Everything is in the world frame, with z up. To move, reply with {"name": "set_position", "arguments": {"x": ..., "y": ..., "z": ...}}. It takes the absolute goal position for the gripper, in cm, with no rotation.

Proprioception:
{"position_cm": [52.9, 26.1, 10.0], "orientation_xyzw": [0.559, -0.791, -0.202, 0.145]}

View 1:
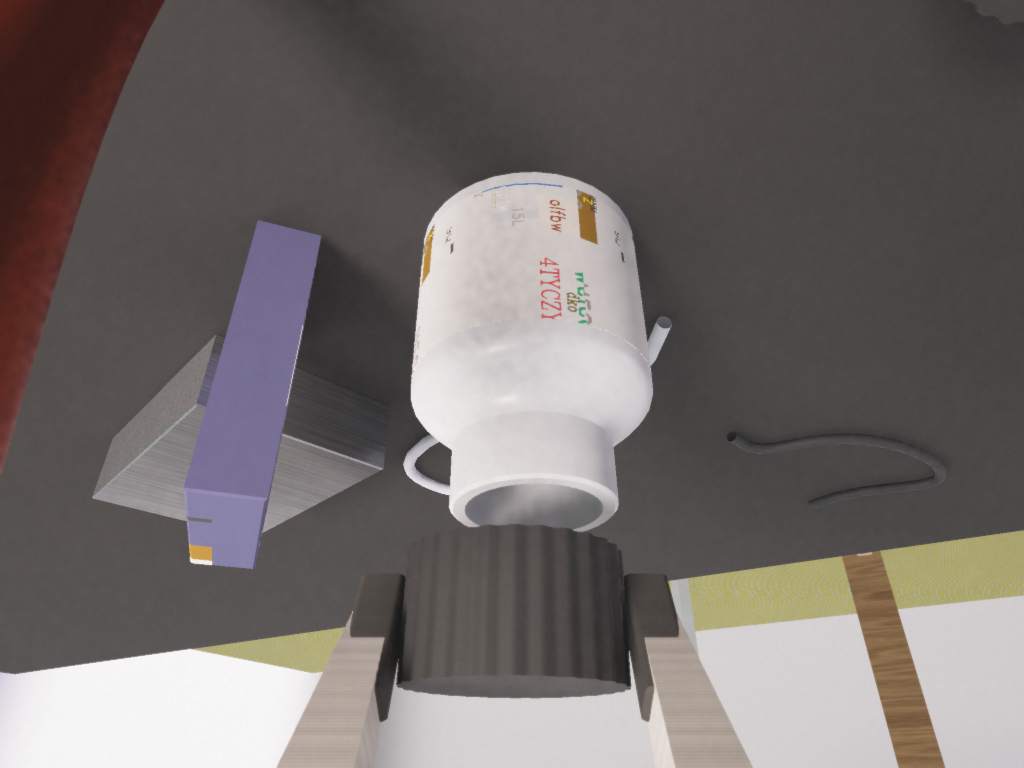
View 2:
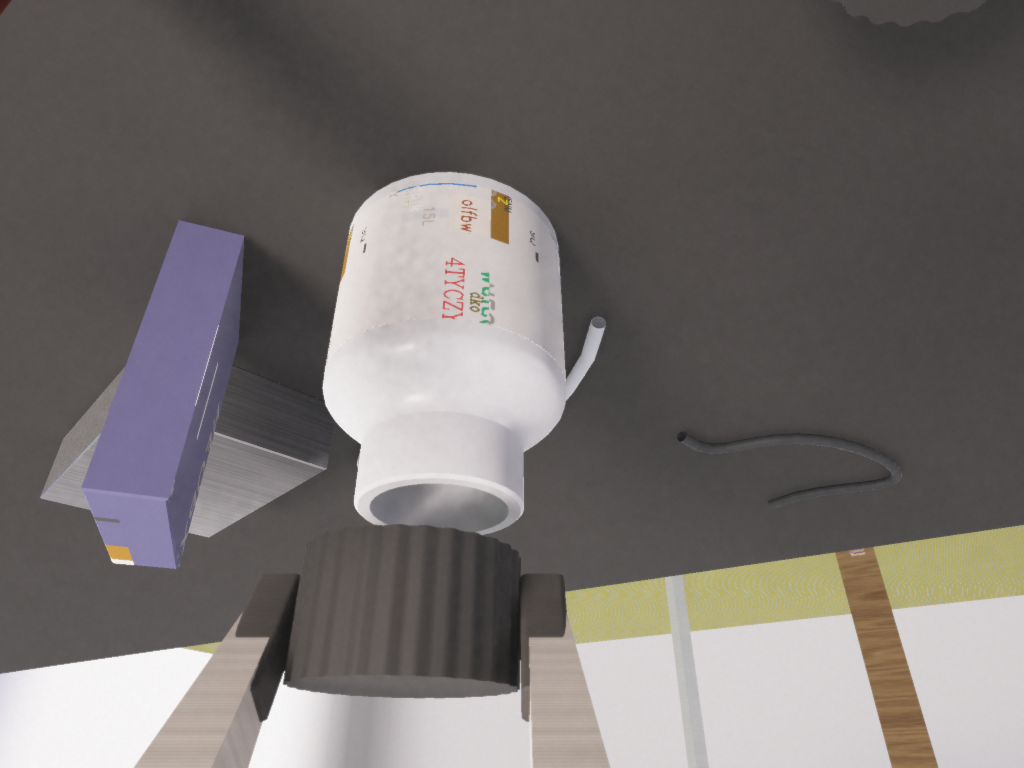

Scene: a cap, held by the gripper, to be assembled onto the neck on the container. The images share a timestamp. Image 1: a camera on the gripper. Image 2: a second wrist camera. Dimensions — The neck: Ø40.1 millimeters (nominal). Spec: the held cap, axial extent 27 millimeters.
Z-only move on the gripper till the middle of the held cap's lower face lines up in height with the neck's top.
{"name": "set_position", "arguments": {"x": 52.9, "y": 26.1, "z": 8.8}}
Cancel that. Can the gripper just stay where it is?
{"name": "set_position", "arguments": {"x": 52.9, "y": 26.1, "z": 10.0}}
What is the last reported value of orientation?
[0.559, -0.791, -0.202, 0.145]
